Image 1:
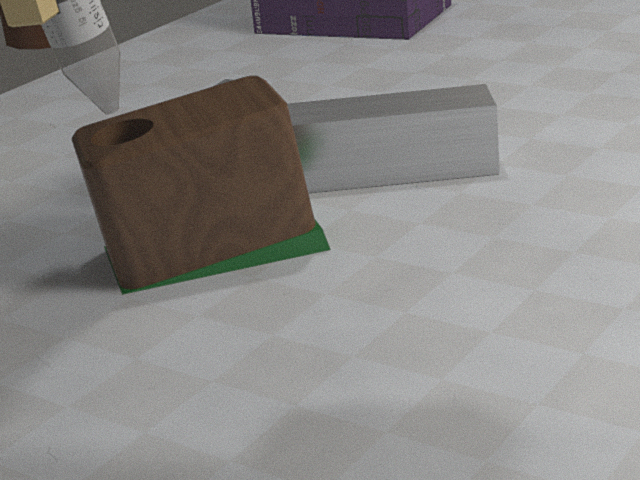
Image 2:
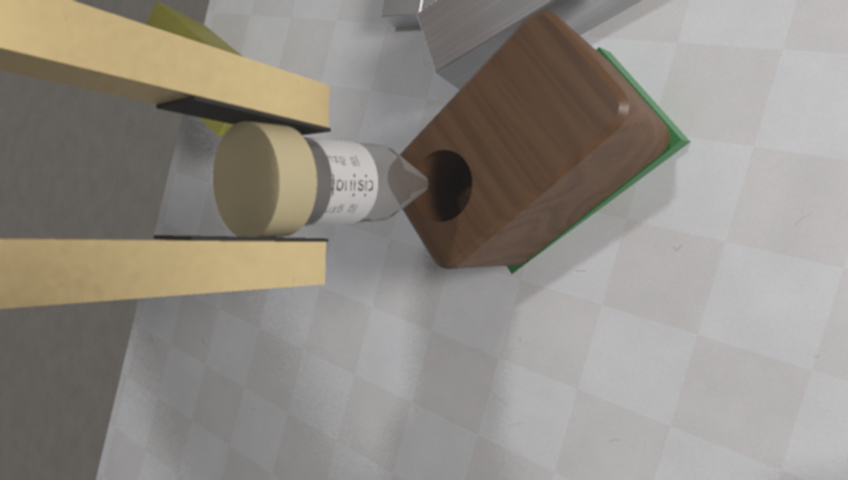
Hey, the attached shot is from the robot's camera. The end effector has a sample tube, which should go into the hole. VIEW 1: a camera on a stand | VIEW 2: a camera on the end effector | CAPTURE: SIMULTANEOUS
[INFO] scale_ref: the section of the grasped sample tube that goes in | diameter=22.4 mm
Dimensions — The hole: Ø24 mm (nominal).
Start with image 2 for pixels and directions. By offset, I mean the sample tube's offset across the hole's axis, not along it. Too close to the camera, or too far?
Too far.

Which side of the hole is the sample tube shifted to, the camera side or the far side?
The far side, 1.7 mm.

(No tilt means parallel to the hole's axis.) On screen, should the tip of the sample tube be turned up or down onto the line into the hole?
down

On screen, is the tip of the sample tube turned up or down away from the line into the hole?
up

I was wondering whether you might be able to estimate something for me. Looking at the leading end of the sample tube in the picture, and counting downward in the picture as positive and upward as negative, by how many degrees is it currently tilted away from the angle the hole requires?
-5°

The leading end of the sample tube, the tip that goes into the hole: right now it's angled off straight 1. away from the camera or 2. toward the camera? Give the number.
2
